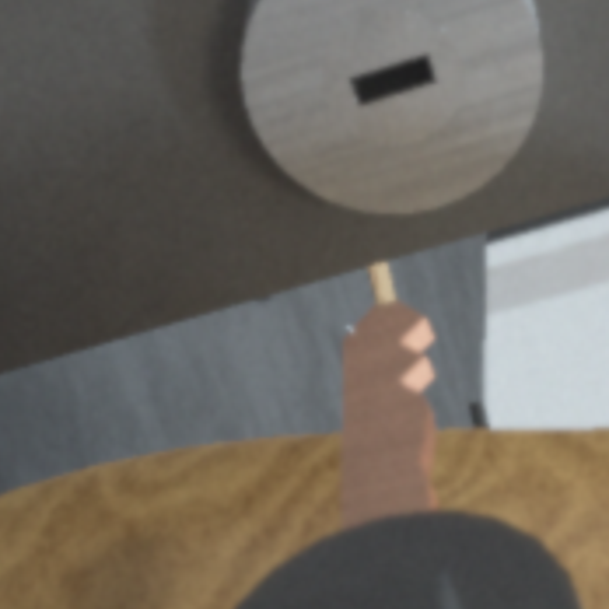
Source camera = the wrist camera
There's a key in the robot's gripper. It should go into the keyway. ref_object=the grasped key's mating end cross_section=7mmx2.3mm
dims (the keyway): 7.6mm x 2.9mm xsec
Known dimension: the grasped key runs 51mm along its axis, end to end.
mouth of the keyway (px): (393, 80)
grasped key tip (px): (389, 313)
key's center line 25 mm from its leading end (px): (391, 542)
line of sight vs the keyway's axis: 28.0°
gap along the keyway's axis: 29.6 mm
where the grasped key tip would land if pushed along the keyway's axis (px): (384, 122)
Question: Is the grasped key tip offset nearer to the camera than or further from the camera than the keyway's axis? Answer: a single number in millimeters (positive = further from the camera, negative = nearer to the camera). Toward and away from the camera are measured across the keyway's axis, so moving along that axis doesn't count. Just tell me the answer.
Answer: 4.2
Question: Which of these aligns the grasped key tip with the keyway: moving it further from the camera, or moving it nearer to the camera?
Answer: nearer
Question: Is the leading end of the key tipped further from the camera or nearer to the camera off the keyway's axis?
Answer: nearer
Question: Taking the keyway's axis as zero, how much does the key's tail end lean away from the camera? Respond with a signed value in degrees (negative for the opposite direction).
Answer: 4.2
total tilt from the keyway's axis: 4.3°
